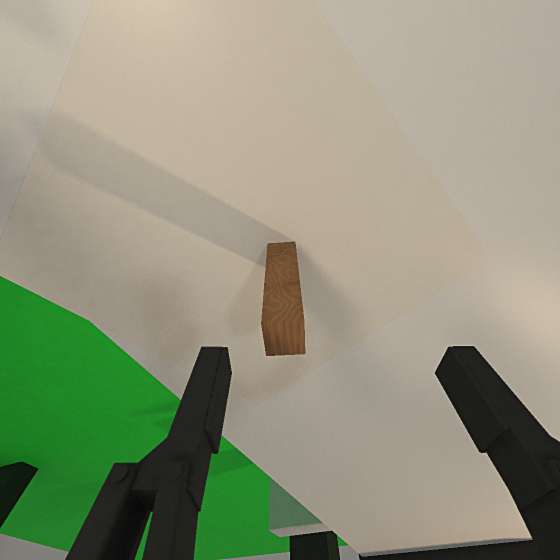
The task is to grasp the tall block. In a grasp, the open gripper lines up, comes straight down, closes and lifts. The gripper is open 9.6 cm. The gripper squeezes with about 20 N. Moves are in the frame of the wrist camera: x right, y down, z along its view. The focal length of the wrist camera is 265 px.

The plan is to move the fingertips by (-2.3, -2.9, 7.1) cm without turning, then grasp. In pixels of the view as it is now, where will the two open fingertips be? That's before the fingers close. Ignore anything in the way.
(216, 290) and (349, 289)

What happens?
It's held firmly, and lifts cleanly.
